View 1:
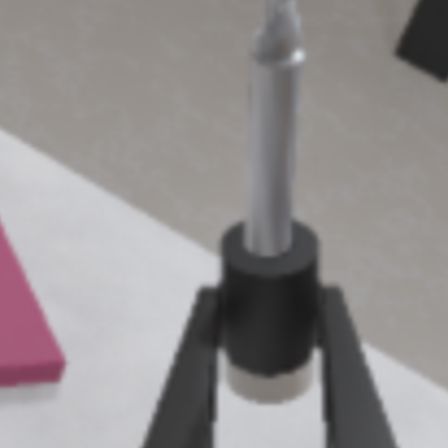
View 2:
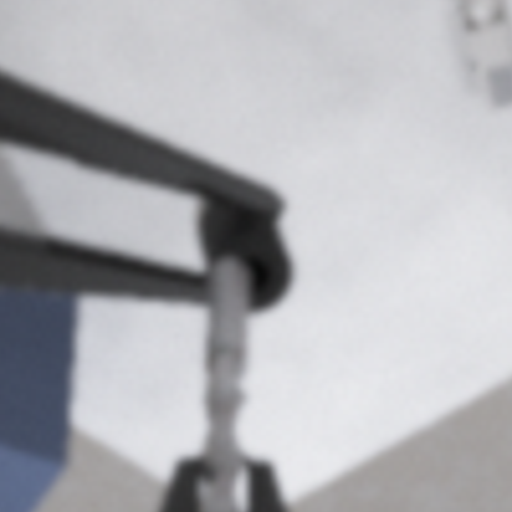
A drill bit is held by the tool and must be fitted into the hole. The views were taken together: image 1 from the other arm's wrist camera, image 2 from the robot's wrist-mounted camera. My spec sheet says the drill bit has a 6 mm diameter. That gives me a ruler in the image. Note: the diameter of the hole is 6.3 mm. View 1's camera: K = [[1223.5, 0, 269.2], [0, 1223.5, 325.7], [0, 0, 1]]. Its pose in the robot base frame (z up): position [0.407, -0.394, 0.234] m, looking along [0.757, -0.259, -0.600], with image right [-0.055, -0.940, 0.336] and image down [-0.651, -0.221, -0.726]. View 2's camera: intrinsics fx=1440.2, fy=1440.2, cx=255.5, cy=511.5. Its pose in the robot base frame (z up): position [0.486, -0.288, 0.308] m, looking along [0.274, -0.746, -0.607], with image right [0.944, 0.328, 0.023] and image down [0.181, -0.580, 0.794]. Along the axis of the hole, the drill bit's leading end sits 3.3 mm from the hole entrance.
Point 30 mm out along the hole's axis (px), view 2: (279, 365)
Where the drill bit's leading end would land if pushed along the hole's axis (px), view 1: (267, 264)
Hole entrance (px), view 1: (269, 244)
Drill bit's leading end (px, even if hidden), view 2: (228, 275)

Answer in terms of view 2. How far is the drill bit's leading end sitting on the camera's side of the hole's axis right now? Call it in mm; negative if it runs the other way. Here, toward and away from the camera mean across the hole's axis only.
+2.7
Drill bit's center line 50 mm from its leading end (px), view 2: (225, 440)
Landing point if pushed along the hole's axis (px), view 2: (225, 266)
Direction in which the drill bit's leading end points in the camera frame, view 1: [-0.03, 0.67, 0.74]

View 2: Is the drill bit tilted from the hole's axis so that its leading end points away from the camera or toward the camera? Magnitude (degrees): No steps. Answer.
Away, 2°

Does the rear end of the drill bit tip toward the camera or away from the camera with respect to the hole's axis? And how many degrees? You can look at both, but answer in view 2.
Toward, 2°
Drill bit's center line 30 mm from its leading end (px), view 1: (276, 53)

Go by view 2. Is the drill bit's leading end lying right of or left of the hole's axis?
Left

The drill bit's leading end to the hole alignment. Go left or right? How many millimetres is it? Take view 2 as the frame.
Right, 3.4 mm

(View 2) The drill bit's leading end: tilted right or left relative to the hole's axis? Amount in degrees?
Right, 7°

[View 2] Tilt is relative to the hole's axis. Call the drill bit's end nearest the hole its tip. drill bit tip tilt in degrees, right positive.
7
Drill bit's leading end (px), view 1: (267, 244)
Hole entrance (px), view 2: (251, 275)
